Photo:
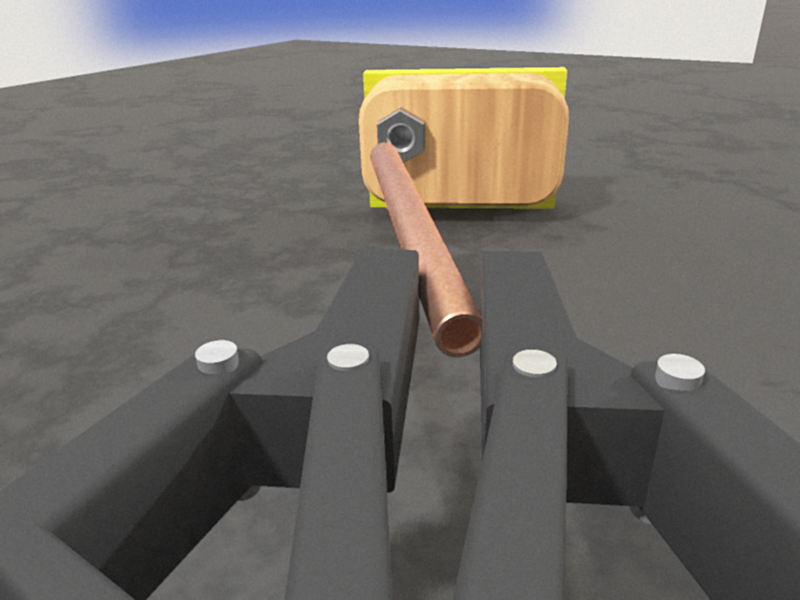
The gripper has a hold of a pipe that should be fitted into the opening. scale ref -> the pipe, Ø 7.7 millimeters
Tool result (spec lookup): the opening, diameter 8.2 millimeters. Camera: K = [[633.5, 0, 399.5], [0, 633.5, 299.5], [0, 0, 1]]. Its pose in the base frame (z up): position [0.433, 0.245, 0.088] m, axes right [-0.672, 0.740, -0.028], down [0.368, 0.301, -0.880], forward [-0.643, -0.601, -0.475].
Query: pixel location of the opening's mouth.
(400, 137)

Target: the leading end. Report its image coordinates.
(384, 156)

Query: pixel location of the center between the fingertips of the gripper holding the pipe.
(449, 288)

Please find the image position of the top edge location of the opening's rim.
(400, 125)

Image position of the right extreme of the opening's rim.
(412, 137)

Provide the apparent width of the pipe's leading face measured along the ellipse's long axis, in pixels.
28 px

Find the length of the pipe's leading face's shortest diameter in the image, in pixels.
27 px

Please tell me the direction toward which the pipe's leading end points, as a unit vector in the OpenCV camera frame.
[-0.14, -0.47, 0.87]

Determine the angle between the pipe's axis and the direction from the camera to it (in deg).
17 degrees

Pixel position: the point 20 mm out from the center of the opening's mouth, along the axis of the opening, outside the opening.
(394, 153)

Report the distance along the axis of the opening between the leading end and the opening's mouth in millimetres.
44.4 mm

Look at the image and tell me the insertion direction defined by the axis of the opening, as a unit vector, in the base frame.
[-0.80, -0.59, 0.00]

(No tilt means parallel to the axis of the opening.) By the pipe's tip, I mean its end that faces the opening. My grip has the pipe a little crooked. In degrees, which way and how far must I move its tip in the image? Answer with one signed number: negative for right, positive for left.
-14°

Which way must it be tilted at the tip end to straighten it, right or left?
right

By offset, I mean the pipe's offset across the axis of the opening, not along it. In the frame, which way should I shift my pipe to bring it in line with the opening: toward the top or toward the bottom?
bottom

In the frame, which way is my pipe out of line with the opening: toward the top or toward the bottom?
top

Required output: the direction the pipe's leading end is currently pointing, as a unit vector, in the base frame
[-0.64, -0.77, 0.00]

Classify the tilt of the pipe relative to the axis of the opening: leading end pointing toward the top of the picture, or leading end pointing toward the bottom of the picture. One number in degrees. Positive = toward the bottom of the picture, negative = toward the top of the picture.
0
